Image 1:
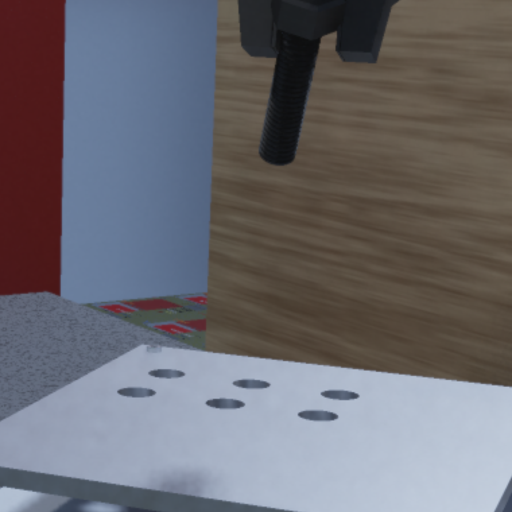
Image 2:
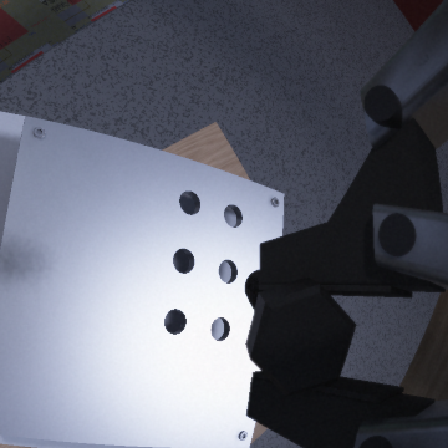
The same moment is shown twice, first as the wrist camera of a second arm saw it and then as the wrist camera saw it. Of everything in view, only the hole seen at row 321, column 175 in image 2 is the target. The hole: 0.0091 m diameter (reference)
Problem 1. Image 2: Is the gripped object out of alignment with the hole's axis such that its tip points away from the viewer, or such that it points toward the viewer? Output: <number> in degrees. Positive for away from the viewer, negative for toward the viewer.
+32
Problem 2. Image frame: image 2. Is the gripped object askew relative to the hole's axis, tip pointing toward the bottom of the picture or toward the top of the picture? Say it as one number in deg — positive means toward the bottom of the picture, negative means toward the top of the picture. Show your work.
Tip at [261, 287]
30 mm back along its center line: [288, 321]
If it were straight, that would be at [375, 283]
The difference has a component of 43.3 px toward the bottom of the picture
At about 6.78 px/mm, that's 43.3 / 6.78 = 6.4 mm
Its tail end leans asin(6.4 / 30) = 12° that way, so its tip points toward the top of the picture
=> -12
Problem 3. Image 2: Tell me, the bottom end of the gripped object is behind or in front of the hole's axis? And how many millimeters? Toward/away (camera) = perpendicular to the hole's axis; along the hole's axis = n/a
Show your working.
Image 2: tip at [261, 287], hole at [175, 321]
Image 1: tip at [276, 154], hole at [318, 415]
Let g be the gap along the axis, d the offset away from image 2's camera, and s the offset downward in image 2
s ≈ -10.1 mm
In image 2 it looks 18.1 mm out along the axis: 0.47 g + 0.88 d + 0.07 s = 18.1
In image 1 it looks 53.7 mm out along the axis: 0.96 g + 0.26 d - 0.03 s = 53.7
Solving: g = 58.3 mm, d = -9.7 mm
=> In front, 9.7 mm
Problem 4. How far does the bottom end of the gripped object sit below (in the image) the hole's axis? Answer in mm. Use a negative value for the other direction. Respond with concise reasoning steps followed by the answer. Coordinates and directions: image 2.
Tip at [261, 287], hole at [175, 321]
Gap along the axis ≈ 58.2 mm
Pushed straight in, it lands at [151, 291]
Its miss has a component of 29.4 px toward the top of the picture
Scale that way ≈ 2.91 px/mm
Offset = 29.4 / 2.91 = 10.1 mm
=> -10.1
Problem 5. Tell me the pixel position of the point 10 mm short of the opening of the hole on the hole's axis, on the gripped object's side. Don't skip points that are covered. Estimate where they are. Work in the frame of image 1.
[320, 371]
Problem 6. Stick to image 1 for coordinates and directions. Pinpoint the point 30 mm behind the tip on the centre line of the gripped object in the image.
[301, 35]
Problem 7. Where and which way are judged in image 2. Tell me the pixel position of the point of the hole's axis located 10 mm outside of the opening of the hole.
[189, 323]
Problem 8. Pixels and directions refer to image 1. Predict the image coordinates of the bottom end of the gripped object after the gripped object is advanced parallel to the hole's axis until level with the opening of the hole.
[264, 423]
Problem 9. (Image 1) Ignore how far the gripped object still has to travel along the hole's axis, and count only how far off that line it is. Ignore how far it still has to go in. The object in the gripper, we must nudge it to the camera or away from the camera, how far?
Away from the camera, 8.4 mm.
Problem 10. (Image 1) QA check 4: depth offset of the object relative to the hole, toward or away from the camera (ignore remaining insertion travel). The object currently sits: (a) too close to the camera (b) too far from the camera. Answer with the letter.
a
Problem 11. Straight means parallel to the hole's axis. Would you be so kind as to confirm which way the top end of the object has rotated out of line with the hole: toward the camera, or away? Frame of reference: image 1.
Toward
